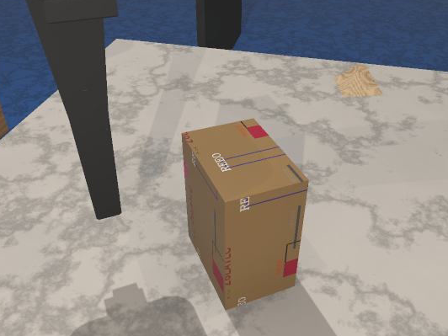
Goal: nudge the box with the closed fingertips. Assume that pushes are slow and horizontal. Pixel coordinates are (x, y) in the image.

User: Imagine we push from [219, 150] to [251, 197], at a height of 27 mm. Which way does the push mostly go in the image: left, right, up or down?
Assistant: down

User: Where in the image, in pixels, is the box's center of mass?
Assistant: [239, 211]

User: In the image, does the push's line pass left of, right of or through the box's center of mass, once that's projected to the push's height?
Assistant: Right of it

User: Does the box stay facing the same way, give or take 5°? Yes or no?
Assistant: No
